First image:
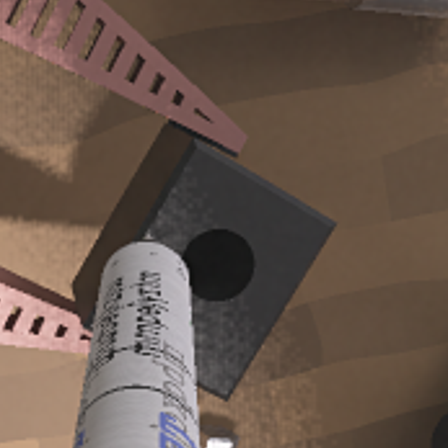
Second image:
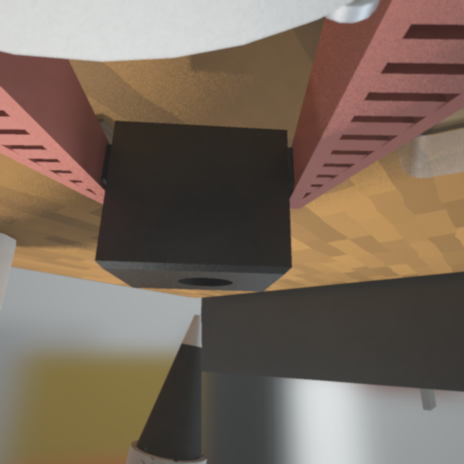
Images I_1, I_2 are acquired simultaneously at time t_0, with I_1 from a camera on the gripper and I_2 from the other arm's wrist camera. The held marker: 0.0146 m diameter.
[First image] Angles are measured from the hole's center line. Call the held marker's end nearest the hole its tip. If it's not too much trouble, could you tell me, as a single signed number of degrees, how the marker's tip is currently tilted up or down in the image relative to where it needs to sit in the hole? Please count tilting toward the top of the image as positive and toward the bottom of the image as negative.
+6°

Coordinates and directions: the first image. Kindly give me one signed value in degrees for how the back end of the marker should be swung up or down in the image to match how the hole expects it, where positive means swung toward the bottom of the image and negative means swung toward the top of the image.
-6°

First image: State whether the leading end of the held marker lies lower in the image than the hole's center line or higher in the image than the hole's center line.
Higher
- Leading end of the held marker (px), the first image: [147, 239]
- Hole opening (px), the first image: [217, 265]
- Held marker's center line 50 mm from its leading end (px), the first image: [142, 339]
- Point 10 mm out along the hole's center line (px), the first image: [228, 276]
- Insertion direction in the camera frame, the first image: [-0.15, -0.37, 0.92]
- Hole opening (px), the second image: [205, 282]
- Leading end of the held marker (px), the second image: [197, 315]
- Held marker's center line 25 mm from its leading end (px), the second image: [169, 447]
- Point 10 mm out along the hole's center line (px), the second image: [203, 319]
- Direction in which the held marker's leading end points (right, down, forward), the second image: [0.18, -0.91, 0.38]
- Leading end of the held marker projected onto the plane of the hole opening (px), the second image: [200, 270]
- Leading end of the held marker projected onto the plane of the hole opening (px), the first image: [141, 229]

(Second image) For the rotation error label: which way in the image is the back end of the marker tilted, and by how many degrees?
Left, 9°

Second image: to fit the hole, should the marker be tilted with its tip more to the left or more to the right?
left
